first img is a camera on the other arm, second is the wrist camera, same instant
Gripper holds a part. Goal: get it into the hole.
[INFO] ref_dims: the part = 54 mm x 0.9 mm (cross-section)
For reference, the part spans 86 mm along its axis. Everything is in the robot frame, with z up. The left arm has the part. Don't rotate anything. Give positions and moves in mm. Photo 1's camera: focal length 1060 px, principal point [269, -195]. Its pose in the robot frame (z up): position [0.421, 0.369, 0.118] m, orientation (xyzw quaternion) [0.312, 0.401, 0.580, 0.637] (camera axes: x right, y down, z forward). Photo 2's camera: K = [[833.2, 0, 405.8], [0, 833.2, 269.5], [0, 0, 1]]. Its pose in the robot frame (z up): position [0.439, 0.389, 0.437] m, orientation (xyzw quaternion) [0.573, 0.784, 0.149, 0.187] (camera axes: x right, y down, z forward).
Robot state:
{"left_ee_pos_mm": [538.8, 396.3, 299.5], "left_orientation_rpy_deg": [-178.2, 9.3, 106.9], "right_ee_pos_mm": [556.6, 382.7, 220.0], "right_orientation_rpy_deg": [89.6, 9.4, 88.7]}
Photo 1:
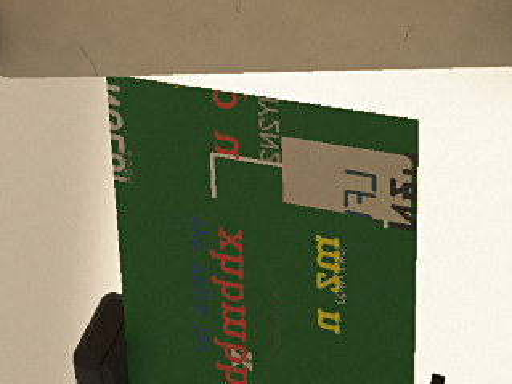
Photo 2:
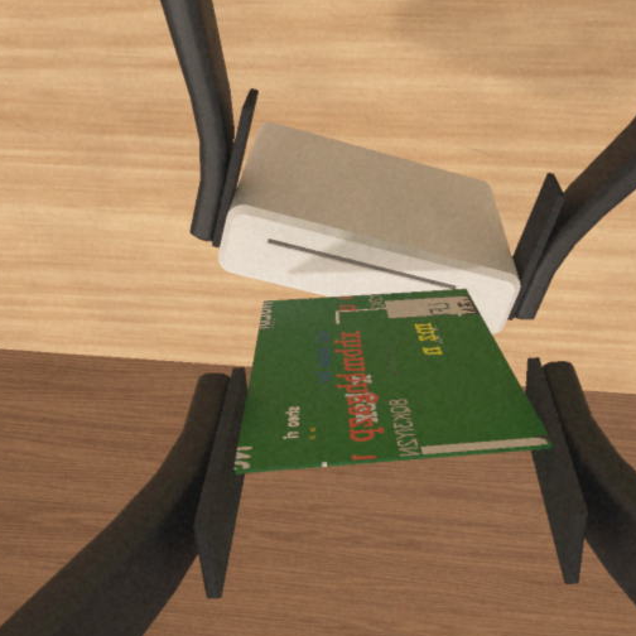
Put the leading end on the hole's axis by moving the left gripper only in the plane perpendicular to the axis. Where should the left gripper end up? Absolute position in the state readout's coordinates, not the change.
[536.8, 395.1, 299.7]
